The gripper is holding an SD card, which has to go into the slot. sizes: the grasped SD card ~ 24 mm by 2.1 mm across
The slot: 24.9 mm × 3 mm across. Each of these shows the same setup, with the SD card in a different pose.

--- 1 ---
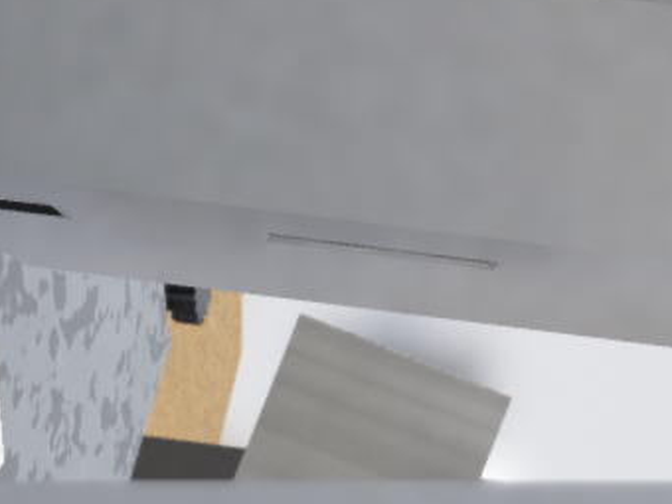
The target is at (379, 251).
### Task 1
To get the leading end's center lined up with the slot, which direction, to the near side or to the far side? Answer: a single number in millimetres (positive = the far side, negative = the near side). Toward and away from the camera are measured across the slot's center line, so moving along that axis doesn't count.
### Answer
3.5
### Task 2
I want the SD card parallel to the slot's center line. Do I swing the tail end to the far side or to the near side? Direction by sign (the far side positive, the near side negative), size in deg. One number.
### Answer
1
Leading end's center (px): (405, 355)

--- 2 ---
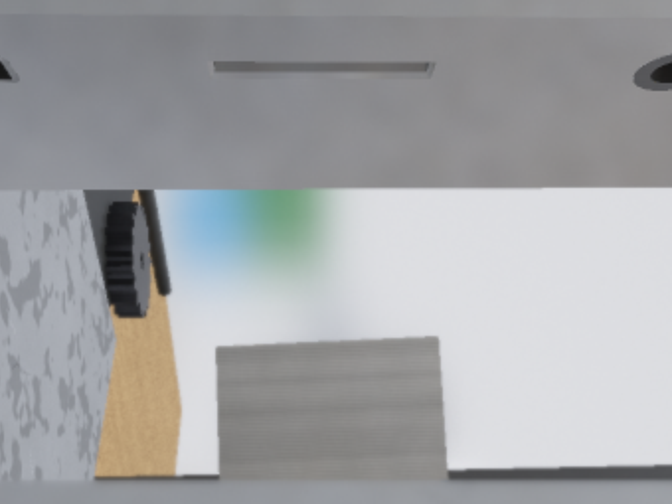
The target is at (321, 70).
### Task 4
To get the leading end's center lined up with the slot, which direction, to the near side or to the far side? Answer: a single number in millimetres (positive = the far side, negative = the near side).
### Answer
3.9
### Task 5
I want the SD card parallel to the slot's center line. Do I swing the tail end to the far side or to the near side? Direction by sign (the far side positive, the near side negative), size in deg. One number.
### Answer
3
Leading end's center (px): (327, 342)

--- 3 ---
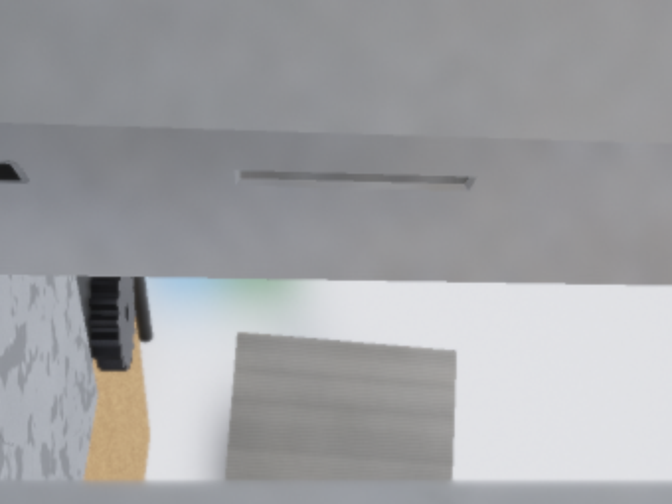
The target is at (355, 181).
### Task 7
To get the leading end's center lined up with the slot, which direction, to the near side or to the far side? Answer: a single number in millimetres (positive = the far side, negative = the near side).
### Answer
-2.4
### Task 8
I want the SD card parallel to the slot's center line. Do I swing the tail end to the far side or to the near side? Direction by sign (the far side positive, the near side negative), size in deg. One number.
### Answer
4
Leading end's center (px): (347, 343)

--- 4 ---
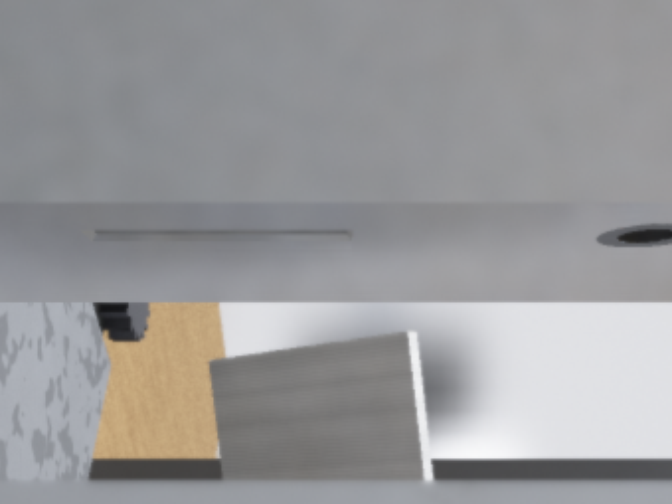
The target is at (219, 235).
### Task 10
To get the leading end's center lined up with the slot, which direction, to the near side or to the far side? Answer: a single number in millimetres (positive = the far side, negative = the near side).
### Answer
-5.5
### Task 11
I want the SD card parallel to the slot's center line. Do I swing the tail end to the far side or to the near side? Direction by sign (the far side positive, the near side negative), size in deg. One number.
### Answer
-3
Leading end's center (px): (307, 346)

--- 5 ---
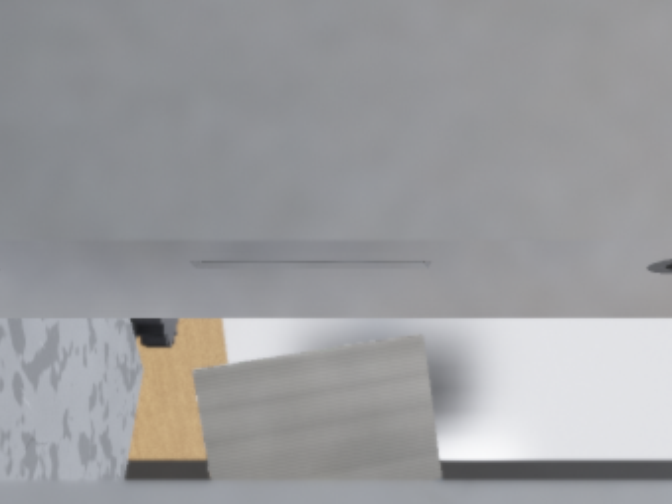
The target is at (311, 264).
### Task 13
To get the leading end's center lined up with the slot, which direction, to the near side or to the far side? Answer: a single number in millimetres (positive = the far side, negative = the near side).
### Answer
6.3
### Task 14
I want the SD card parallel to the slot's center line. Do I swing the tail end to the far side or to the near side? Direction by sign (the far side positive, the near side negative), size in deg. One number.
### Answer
-10
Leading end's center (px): (309, 351)

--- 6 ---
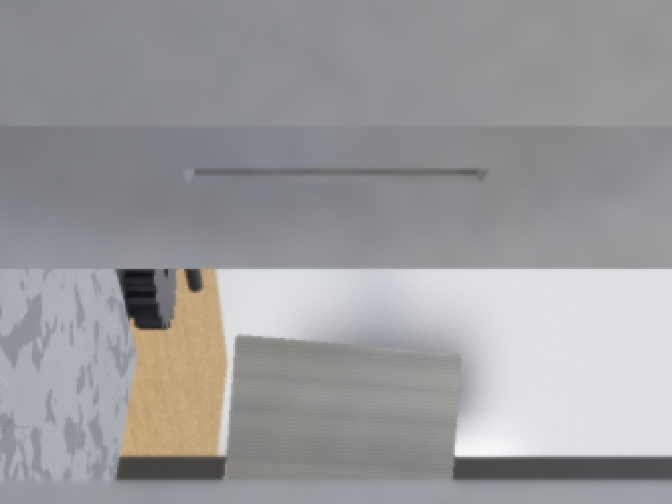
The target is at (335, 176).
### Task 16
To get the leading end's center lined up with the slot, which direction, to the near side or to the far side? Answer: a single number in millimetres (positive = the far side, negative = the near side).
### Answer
-16.8
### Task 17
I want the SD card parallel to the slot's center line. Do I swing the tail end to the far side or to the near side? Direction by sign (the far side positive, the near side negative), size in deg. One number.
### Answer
-3
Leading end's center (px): (350, 345)

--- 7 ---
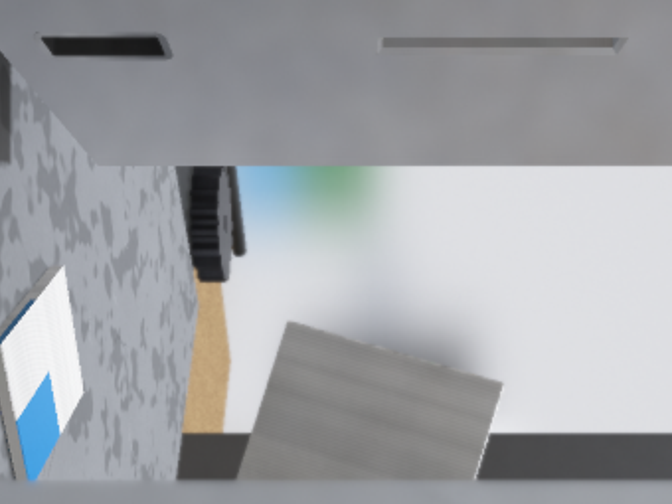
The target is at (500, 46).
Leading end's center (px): (394, 351)

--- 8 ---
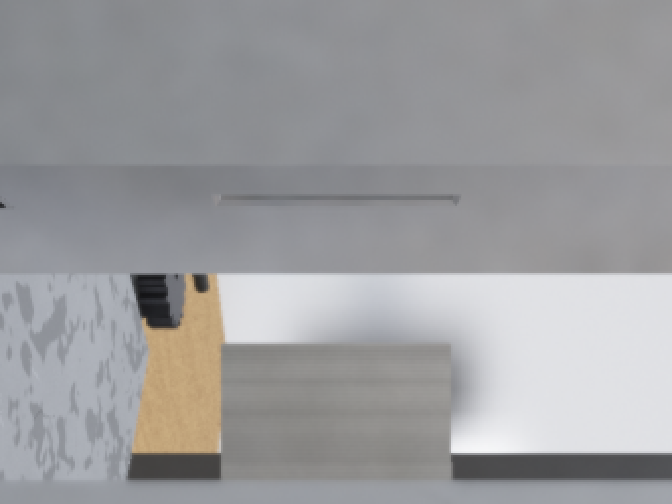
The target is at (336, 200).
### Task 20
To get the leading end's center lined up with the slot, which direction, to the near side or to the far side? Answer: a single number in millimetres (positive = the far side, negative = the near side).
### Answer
0.0
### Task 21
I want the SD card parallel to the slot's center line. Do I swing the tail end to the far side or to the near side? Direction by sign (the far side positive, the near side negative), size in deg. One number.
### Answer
0
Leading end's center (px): (336, 343)
